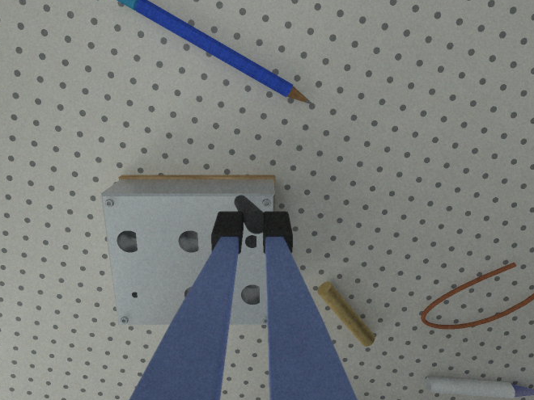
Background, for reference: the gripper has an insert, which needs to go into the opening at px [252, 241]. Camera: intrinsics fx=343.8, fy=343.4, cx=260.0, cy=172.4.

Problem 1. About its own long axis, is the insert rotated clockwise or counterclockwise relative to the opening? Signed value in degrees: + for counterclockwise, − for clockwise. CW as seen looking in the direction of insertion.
0.0
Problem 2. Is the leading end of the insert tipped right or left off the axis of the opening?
Left
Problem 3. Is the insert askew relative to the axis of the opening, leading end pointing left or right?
Left
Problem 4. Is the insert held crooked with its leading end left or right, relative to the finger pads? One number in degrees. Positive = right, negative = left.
-6.9
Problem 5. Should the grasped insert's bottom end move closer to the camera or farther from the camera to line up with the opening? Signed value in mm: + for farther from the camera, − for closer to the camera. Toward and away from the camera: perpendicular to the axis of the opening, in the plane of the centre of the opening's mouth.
+31.0
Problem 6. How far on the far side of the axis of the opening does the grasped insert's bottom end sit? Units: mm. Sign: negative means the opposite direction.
-31.0
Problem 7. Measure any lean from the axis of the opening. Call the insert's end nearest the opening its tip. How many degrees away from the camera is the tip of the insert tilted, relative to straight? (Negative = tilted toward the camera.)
16.4°
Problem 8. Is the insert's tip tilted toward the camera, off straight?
No.
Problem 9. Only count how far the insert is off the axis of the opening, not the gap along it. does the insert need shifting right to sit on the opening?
yes
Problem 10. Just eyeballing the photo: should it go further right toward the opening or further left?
It should go further right.
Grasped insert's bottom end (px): [241, 201]
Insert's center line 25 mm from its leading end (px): [244, 205]
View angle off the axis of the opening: 27.1 deg
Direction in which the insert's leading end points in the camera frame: [-0.12, 0.00, 0.99]
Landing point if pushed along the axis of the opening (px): [242, 195]
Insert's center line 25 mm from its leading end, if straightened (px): [238, 219]
